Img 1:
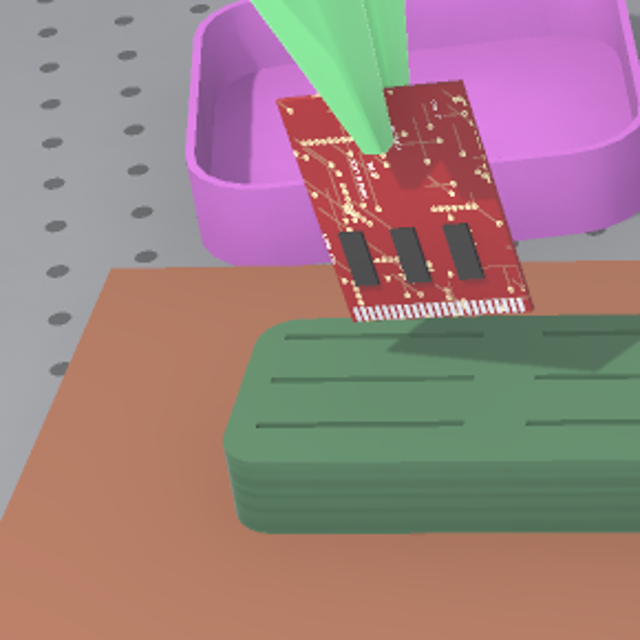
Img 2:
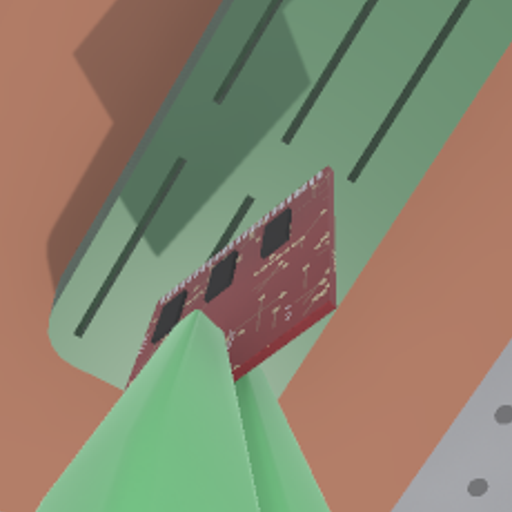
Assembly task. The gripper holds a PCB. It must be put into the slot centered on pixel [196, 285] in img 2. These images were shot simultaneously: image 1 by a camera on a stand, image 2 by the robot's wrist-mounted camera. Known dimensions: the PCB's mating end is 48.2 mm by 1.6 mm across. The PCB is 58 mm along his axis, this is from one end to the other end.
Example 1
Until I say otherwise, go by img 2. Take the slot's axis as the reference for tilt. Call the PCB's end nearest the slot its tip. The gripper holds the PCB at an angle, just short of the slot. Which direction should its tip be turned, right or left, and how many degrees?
Left, 12.9 degrees

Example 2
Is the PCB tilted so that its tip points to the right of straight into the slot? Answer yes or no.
yes

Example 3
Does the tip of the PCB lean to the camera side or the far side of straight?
It leans to the camera side, by 3.4°.

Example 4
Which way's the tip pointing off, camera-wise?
Toward the camera.

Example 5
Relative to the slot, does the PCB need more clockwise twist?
No.

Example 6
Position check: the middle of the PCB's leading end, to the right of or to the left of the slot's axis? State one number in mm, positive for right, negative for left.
12.4

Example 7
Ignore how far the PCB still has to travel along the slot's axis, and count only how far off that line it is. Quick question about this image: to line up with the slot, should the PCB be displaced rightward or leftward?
It should be displaced leftward.

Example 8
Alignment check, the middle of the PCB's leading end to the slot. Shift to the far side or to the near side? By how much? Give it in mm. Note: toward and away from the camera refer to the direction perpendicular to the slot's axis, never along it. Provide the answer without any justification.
far side, 13.9 mm

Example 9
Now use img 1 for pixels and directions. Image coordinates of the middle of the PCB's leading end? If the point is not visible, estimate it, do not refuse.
(442, 316)

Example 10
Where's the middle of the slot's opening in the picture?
(372, 379)

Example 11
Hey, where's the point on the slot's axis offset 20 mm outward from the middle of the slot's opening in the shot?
(361, 308)

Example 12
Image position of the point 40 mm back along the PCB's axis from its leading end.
(391, 162)

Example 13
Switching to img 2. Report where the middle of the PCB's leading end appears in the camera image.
(242, 237)

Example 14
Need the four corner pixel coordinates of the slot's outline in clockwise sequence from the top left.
(247, 194), (255, 199), (148, 371), (140, 367)

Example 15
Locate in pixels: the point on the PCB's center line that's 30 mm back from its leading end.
(227, 306)

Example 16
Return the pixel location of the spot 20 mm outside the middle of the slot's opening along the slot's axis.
(203, 318)

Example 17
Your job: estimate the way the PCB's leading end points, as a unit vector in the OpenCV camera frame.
[0.10, -0.36, 0.93]

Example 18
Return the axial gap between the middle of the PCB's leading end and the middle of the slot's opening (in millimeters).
16.9 mm

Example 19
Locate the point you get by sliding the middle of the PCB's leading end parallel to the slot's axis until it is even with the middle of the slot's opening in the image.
(233, 215)

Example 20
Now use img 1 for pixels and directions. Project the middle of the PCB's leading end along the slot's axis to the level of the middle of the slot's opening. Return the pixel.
(450, 375)
